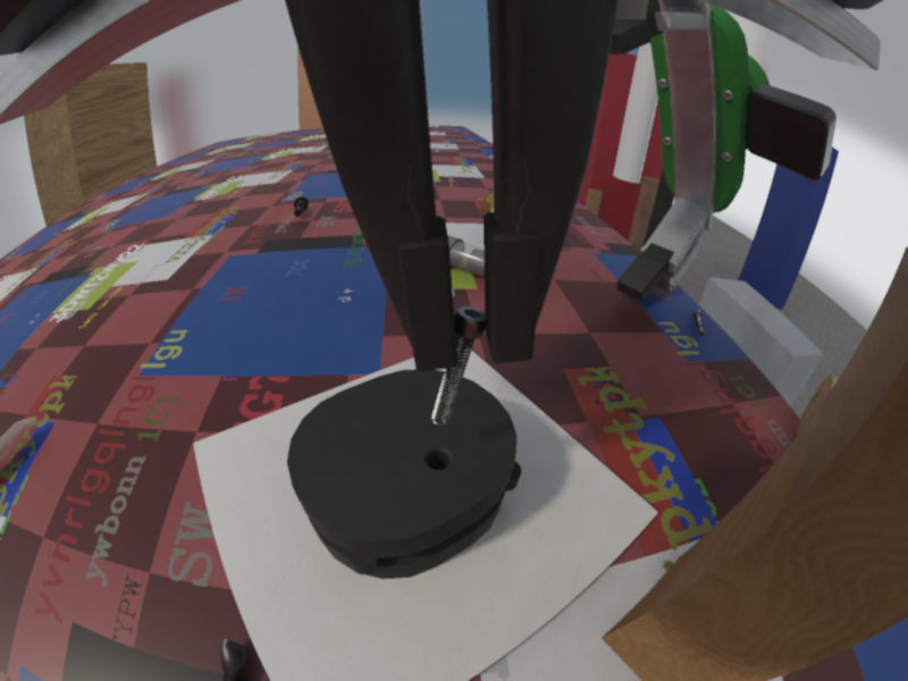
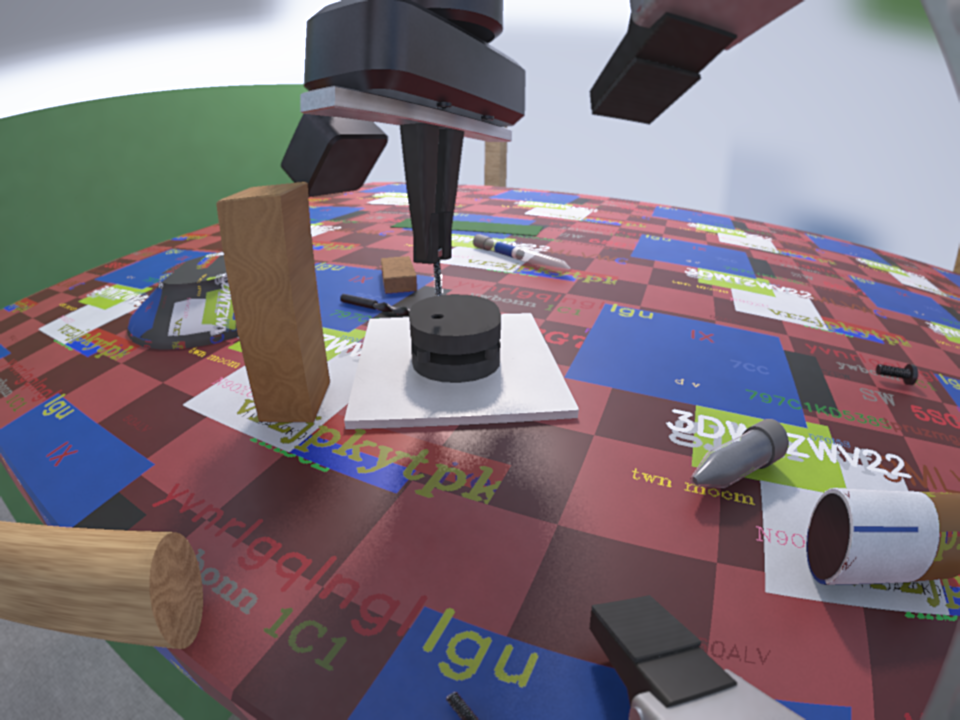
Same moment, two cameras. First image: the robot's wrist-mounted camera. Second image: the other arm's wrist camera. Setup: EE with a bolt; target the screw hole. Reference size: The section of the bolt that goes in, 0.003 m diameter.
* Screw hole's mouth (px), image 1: (438, 458)
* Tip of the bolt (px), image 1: (439, 419)
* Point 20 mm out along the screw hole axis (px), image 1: (442, 378)
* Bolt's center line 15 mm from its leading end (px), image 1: (462, 346)
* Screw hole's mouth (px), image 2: (437, 316)
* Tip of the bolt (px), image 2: (438, 294)
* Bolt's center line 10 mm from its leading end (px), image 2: (437, 272)
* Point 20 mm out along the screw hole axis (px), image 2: (436, 269)
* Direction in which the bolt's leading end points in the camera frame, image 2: [0.01, 0.77, 0.63]
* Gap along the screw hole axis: 9.7 mm
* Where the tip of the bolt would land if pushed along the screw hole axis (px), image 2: (439, 316)
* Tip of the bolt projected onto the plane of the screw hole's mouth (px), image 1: (438, 454)
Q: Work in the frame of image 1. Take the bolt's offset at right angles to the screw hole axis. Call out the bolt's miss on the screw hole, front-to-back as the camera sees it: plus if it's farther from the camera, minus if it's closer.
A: +0.9 mm
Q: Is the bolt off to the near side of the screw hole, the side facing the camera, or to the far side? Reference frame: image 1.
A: far
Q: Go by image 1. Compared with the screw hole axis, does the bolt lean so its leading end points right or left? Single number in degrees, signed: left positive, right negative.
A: +11
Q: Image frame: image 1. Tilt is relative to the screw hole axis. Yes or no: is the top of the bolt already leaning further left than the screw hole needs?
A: no
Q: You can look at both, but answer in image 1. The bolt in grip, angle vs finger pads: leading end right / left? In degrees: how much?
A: 18° left
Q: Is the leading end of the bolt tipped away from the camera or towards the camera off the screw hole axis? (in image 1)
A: Towards
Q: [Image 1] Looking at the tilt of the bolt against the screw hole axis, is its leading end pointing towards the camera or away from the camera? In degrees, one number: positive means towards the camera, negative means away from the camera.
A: +5
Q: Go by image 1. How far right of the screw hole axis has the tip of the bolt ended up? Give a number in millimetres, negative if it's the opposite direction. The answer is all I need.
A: -0.1
